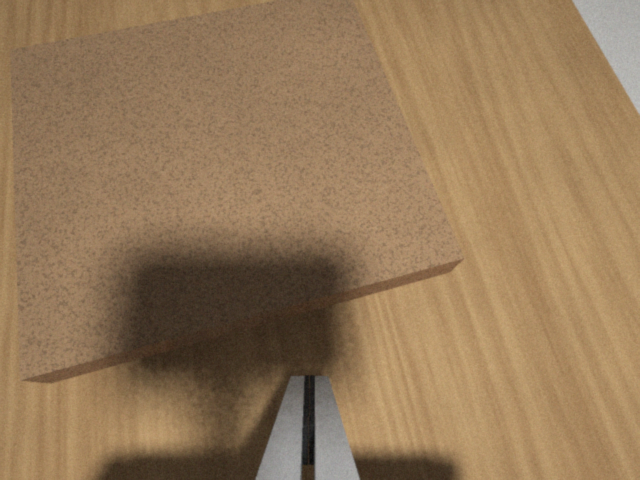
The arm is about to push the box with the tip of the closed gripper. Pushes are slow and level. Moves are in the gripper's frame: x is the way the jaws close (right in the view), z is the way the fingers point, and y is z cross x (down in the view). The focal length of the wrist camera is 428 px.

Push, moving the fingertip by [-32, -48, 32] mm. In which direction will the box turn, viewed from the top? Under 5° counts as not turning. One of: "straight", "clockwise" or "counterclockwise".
straight

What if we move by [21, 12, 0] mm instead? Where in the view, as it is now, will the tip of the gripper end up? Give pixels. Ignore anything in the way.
[358, 417]
